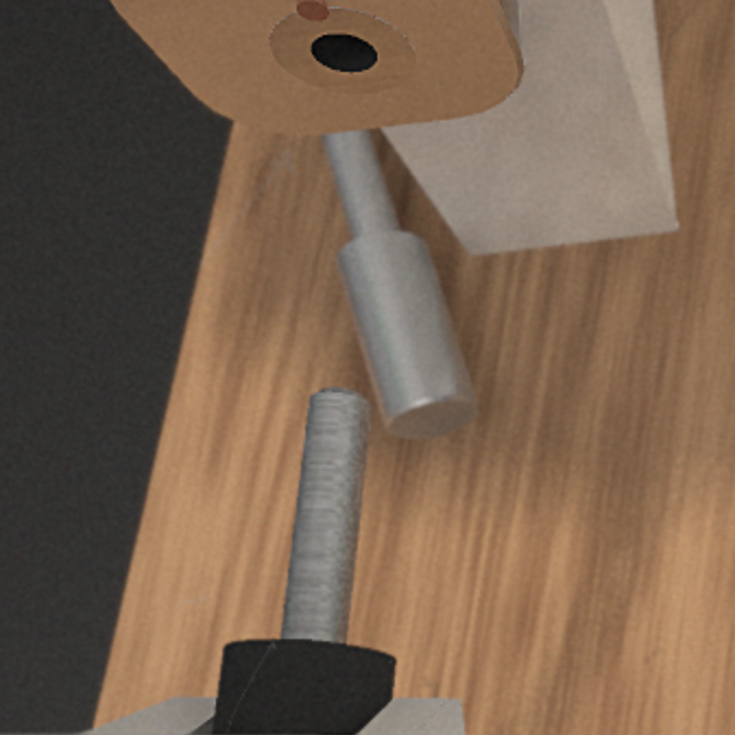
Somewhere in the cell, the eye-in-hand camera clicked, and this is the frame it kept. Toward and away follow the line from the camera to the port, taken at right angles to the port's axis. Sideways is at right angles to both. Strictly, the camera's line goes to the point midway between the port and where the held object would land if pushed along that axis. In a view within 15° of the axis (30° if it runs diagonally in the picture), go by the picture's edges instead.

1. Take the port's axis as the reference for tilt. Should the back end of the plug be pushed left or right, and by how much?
Right, 8°
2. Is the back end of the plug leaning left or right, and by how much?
Left, 8°
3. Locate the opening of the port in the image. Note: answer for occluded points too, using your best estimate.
(344, 52)
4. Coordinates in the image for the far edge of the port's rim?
(345, 71)
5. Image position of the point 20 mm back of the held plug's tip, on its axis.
(308, 684)
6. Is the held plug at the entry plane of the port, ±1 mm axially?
No
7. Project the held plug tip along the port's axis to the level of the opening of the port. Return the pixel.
(325, 73)
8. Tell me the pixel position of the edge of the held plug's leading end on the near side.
(341, 387)
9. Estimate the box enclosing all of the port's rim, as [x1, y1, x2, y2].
[310, 32, 377, 71]
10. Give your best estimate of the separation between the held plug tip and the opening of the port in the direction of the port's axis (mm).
24.6 mm
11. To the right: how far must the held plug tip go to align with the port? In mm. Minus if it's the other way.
+1.3
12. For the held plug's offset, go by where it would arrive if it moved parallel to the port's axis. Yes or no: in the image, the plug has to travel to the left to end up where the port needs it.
No
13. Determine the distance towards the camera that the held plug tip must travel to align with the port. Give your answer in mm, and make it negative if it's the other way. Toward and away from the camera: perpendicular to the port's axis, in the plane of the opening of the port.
+2.6
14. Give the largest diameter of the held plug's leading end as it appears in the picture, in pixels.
45 px
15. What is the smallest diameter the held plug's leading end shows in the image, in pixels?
15 px
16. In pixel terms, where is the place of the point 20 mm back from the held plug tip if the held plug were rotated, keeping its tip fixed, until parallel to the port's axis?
(357, 684)
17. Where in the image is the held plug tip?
(342, 395)
